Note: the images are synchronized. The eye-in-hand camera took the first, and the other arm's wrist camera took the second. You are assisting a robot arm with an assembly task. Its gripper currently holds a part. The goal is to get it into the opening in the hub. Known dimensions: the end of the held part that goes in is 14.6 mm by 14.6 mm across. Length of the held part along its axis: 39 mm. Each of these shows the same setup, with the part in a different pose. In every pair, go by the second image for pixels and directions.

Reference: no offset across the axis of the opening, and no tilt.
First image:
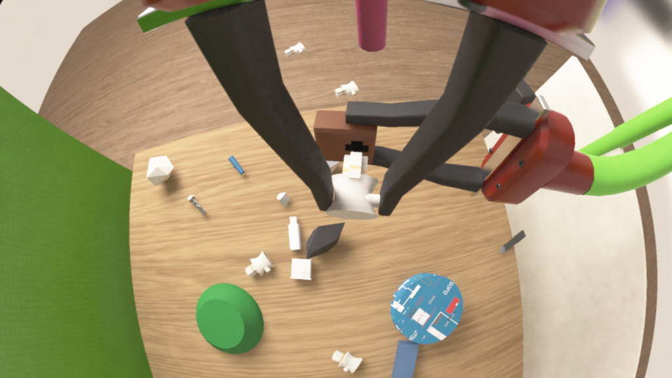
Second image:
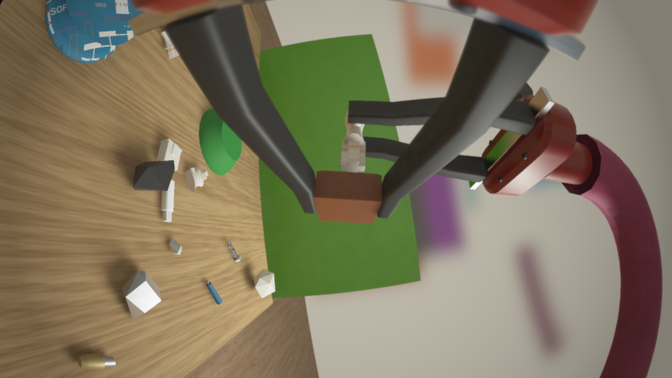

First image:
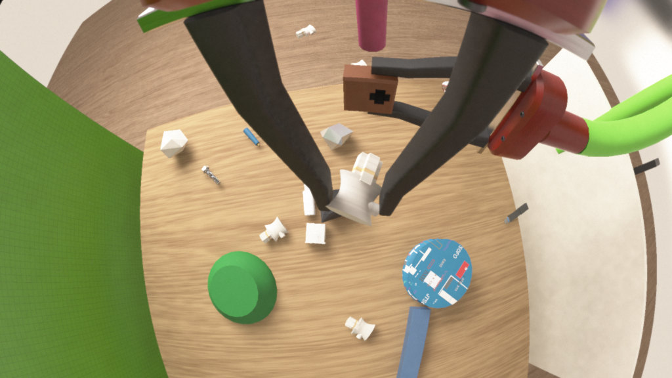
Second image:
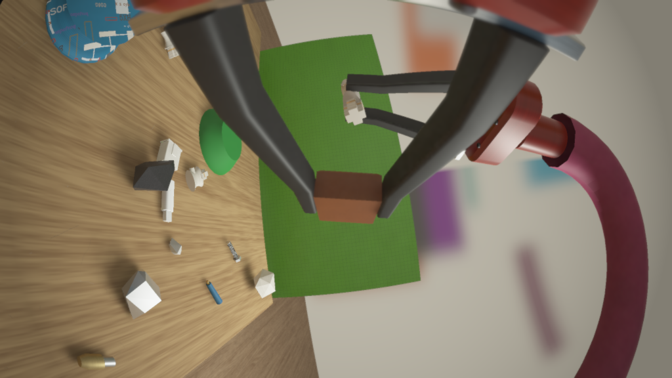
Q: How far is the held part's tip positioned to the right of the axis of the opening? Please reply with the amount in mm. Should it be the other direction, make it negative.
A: 0.2
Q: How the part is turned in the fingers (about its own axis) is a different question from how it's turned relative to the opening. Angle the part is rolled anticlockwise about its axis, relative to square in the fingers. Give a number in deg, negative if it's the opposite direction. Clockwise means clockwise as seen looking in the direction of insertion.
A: -20
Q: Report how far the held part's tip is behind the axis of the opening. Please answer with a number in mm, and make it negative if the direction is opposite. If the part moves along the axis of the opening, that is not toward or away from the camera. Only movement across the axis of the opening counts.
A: 5.3
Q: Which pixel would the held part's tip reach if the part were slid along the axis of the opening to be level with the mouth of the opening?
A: x=352, y=184
